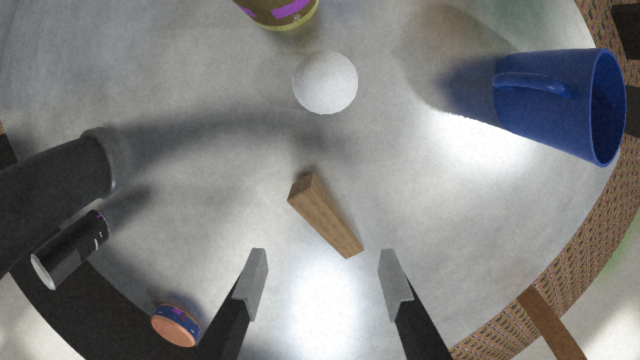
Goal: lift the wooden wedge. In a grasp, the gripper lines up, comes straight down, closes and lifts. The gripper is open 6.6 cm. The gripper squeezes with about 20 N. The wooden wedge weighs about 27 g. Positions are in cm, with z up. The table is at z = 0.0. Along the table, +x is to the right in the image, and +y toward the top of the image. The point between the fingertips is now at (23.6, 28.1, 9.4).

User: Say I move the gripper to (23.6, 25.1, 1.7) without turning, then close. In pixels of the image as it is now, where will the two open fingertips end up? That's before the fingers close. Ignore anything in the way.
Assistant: (287, 233) and (358, 233)

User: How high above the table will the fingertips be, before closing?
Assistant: 1.7 cm

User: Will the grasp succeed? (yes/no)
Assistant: no

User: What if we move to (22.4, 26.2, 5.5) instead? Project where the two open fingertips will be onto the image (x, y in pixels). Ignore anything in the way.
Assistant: (265, 246) and (350, 248)

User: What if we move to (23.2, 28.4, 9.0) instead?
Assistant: (261, 252) and (371, 253)
